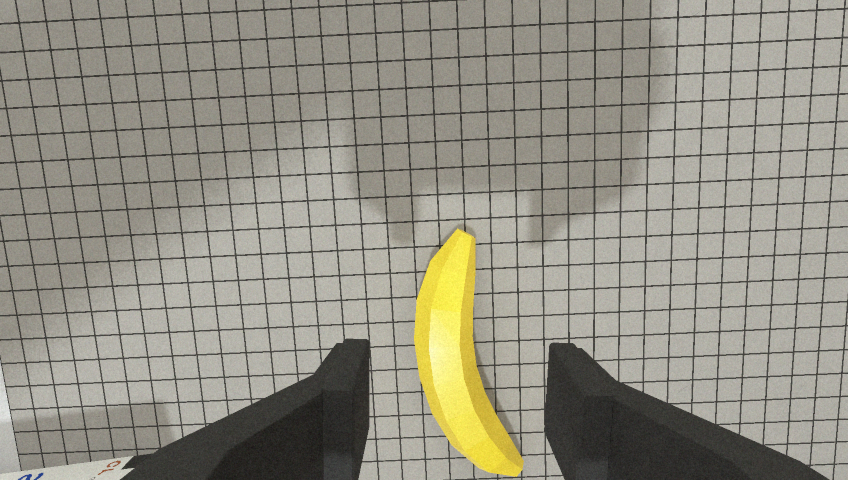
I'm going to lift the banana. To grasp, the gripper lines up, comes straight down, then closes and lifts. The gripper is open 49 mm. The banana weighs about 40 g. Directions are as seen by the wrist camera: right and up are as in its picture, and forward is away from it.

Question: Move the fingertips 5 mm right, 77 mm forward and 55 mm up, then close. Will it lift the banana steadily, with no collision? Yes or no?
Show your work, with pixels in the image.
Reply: Open fingertips: [400, 205] and [515, 207]
Their height above the table: 15 mm
Way in: clear.
Between the pads: nothing. They close 8 mm short of it.
Answer: No
